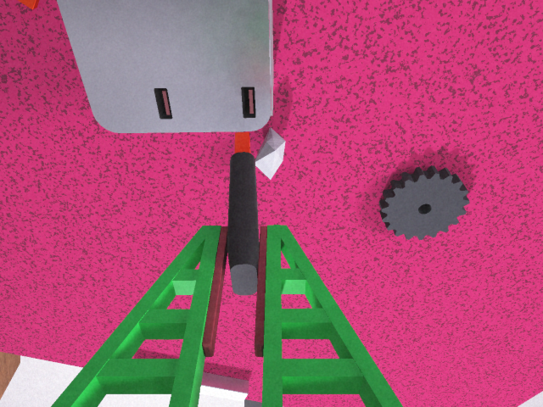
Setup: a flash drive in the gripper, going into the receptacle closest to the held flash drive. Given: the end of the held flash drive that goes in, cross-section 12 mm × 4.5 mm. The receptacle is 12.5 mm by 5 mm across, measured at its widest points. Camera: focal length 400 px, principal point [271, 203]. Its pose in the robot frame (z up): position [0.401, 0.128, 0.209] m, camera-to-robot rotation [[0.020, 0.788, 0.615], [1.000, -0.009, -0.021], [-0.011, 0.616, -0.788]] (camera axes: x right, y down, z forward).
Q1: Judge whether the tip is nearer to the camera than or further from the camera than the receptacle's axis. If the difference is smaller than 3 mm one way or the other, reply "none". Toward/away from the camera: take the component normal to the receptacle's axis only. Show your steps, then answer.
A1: Tip at [243, 147], receptacle at [248, 102]
Gap along the axis ≈ 30.4 mm
Pushed straight in, it lands at [248, 107]
Its miss has a component of 4.7 px further from the camera
Scale that way ≈ 2.46 px/mm
Offset = 4.7 / 2.46 = 1.9 mm
So: none

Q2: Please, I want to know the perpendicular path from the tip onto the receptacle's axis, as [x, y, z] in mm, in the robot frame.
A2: [-1.9, 0.1, 0.0]

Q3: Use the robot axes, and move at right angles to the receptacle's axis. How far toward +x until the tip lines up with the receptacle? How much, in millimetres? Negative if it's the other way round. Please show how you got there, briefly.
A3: Move to the right ≈ -0.2 mm, along [0.18, 0.98, 0.00]
Move further from the camera ≈ -1.9 mm, along [0.98, -0.18, 0.00]
x: -0.2 × 0.18 + -1.9 × 0.98 = -1.9 mm
So: -1.9

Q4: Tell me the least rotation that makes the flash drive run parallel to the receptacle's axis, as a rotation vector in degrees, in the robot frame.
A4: [4, -4, 0]

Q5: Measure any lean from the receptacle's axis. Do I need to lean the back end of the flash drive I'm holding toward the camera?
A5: Yes.

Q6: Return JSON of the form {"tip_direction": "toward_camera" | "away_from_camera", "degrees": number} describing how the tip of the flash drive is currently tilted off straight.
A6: {"tip_direction": "toward_camera", "degrees": 3}

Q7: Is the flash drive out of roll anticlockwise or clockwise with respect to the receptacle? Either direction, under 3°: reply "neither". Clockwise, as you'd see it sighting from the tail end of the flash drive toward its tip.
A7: neither

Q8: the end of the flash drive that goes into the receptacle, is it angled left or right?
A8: left

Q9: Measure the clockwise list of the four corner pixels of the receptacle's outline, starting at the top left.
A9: [240, 86], [254, 86], [256, 117], [243, 118]

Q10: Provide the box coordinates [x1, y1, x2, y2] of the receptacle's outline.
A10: [240, 86, 256, 118]

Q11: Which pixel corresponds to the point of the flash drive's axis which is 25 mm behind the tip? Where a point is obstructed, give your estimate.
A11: [243, 199]

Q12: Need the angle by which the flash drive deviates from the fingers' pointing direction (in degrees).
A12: 5

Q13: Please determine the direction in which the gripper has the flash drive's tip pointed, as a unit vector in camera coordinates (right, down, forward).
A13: [-0.06, -0.67, 0.74]

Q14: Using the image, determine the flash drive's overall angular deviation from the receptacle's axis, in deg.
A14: 5
